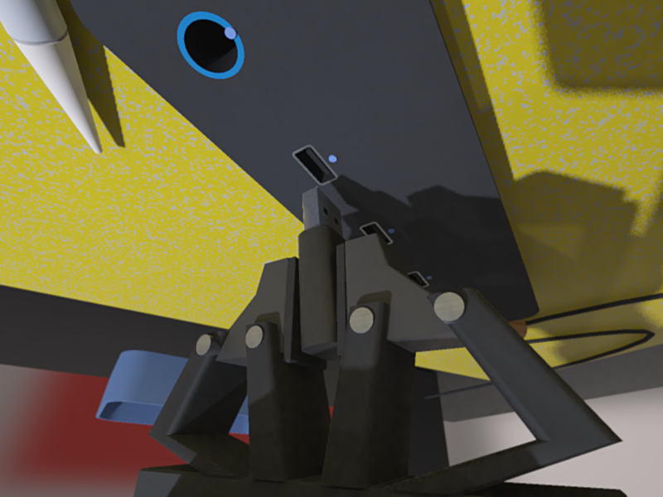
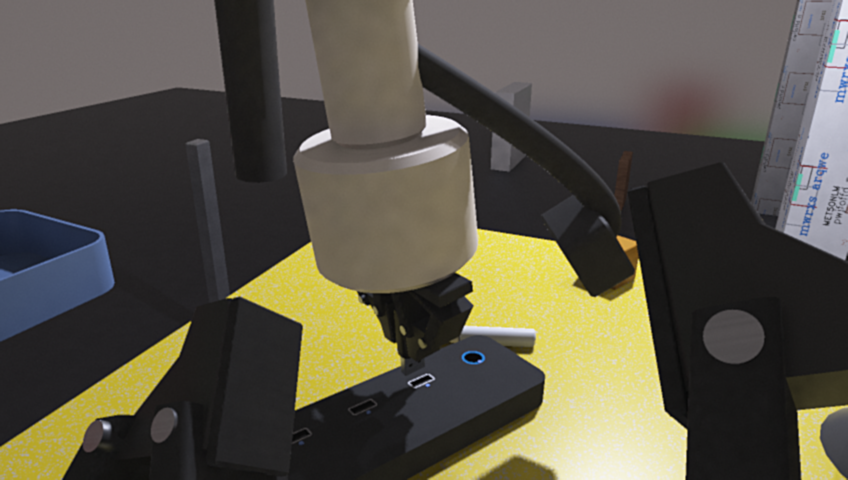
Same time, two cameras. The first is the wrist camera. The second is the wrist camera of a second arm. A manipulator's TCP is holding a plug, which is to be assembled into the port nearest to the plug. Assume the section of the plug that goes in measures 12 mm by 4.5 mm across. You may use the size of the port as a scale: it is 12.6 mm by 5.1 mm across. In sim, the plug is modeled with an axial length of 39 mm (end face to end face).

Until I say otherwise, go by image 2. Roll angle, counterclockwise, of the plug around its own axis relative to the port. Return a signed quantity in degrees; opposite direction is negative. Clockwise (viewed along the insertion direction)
-2
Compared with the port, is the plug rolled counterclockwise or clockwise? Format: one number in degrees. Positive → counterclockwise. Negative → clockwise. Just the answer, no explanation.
-2
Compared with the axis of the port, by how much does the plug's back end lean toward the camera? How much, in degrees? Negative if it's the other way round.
6
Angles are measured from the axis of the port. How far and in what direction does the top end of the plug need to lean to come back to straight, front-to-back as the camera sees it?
6° away from the camera
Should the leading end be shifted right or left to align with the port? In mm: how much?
right, 4 mm
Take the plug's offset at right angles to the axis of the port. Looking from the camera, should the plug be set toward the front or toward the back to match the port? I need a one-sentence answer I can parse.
It should be set toward the back.
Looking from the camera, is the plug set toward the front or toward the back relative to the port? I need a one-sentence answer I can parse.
It is set toward the front.
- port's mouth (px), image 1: (315, 166)
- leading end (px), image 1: (322, 201)
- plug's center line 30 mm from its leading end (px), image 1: (330, 309)
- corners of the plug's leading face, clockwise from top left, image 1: (301, 192), (317, 185), (340, 209), (326, 215)
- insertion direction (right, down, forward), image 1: [0.03, -0.83, 0.56]
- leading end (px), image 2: (413, 369)
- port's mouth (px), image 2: (421, 380)
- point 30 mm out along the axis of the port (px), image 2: (421, 331)
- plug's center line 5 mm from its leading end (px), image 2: (412, 361)
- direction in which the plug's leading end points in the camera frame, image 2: [0.04, 0.87, 0.50]
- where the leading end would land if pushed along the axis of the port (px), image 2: (413, 383)
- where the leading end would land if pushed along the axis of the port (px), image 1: (323, 178)
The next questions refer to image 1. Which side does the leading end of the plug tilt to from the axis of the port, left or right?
left
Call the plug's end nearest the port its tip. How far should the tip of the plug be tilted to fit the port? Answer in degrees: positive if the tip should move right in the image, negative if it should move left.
+6°
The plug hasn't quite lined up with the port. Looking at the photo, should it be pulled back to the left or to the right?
It should be pulled back to the left.
